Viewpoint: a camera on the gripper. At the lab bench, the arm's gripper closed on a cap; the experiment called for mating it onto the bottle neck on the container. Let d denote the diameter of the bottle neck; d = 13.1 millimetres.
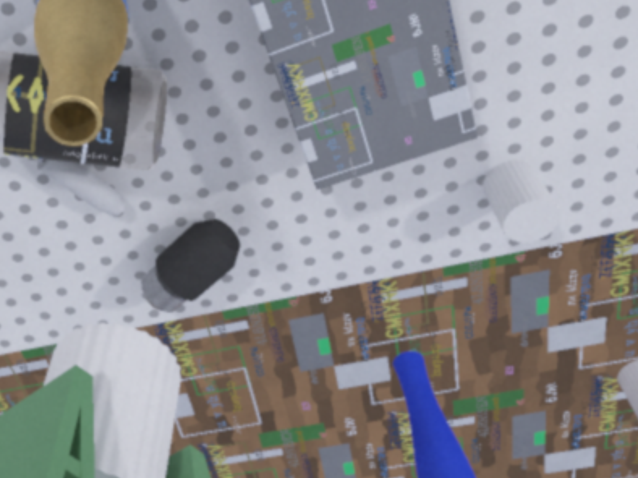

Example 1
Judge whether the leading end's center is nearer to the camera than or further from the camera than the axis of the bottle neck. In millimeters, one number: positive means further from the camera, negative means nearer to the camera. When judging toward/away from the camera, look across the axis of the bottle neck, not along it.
-8.9
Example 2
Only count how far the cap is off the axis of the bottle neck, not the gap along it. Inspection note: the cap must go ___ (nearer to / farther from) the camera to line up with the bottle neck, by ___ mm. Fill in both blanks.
Farther from, 8.9 mm
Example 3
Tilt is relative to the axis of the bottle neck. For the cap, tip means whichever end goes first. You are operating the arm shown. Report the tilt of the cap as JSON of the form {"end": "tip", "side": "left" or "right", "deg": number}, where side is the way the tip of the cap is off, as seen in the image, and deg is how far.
{"end": "tip", "side": "right", "deg": 9}
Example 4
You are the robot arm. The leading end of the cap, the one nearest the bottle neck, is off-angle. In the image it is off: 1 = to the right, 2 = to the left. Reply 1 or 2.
1
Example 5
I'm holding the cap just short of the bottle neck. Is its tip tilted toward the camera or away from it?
Toward the camera.
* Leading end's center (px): (116, 368)
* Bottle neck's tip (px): (72, 122)
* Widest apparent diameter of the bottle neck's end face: 58 px
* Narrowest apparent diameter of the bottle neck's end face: 50 px
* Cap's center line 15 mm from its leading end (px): (97, 450)
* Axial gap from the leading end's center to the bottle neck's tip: 82.2 mm
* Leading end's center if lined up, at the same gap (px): (49, 404)
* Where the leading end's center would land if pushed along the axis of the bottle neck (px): (119, 89)
